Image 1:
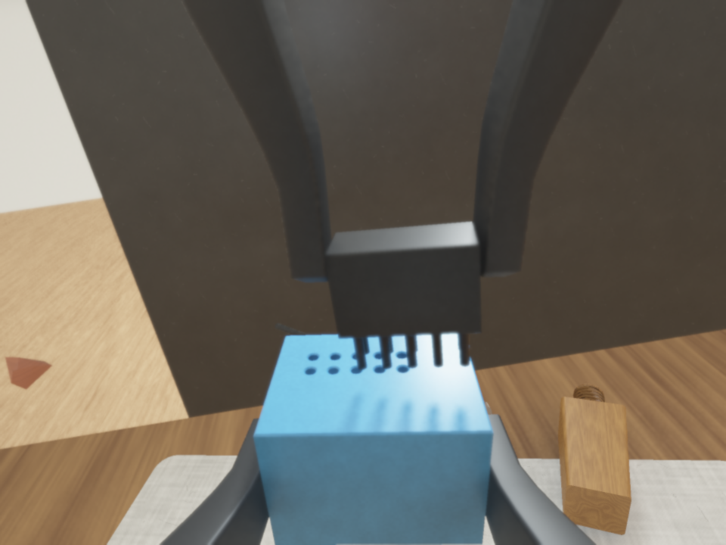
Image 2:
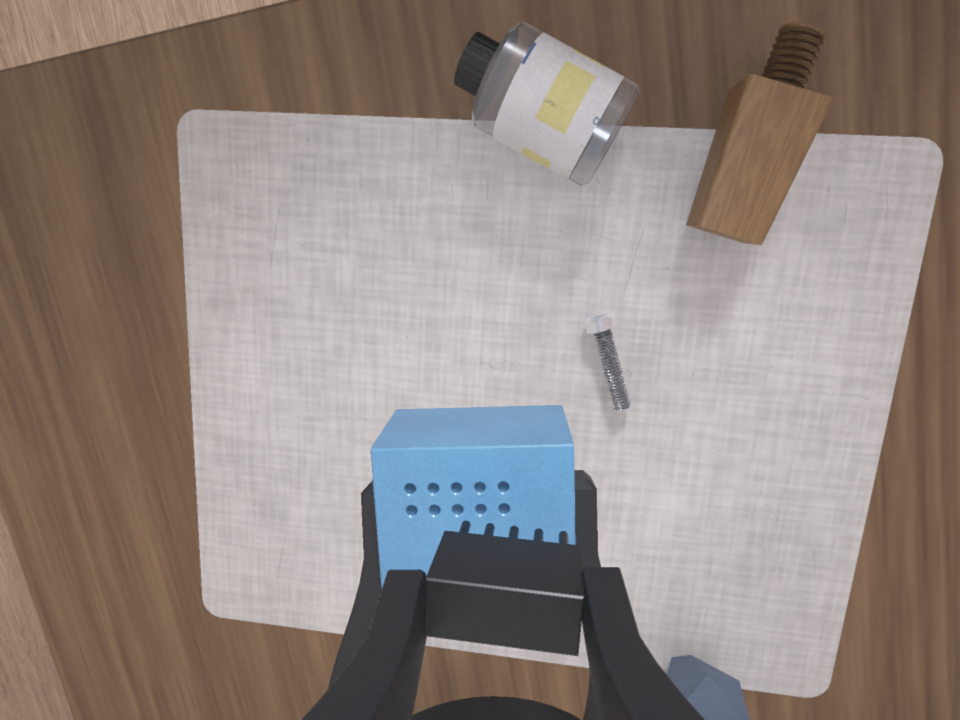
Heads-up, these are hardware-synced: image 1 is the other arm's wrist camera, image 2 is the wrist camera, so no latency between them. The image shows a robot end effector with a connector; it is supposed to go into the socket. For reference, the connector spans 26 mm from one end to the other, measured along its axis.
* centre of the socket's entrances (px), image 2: (457, 499)
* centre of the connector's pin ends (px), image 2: (513, 541)
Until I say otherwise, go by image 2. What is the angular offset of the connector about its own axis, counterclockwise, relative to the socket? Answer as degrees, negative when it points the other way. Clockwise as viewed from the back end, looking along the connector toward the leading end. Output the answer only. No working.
-5
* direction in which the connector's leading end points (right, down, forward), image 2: [0.13, -0.20, 0.97]
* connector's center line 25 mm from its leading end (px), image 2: (502, 613)
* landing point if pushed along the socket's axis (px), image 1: (412, 381)
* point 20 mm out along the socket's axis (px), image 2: (447, 545)
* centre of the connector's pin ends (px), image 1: (412, 357)
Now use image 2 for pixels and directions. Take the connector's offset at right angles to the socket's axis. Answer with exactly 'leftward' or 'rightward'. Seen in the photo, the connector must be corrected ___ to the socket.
leftward
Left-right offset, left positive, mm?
-12.8 mm
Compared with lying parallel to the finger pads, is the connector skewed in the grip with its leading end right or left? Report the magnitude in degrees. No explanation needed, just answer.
right, 5 degrees
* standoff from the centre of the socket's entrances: 6.0 mm
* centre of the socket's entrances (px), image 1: (356, 362)
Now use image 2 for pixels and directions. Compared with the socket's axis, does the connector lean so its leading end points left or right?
right
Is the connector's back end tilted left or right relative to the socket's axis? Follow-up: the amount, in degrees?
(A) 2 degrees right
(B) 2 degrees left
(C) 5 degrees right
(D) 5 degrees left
D
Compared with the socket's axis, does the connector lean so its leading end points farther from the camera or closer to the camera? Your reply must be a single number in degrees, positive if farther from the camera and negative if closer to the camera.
-1
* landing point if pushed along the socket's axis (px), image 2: (513, 527)
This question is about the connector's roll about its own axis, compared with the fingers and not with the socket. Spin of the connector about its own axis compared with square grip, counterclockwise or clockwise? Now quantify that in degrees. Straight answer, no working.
clockwise, 5 degrees
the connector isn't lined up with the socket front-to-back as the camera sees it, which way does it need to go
forward, toward the camera
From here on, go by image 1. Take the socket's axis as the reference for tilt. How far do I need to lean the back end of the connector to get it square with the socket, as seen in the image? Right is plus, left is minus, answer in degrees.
5°
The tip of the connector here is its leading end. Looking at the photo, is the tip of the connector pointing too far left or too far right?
It's pointing too far right.
